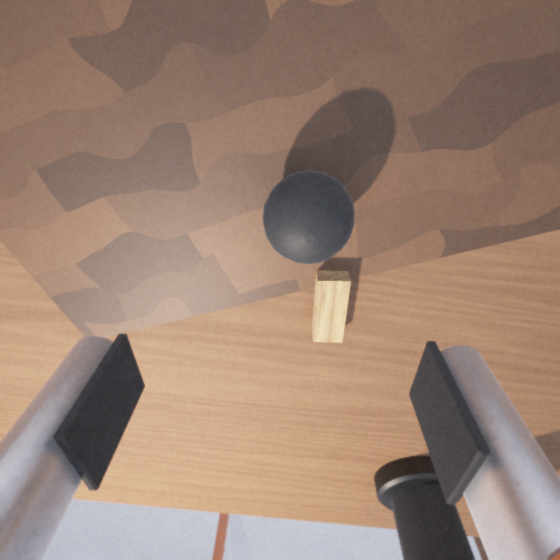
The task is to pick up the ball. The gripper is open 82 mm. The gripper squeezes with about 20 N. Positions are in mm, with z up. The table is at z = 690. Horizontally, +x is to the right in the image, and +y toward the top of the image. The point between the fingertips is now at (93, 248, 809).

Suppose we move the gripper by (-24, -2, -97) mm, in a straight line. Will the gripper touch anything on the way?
Yes.
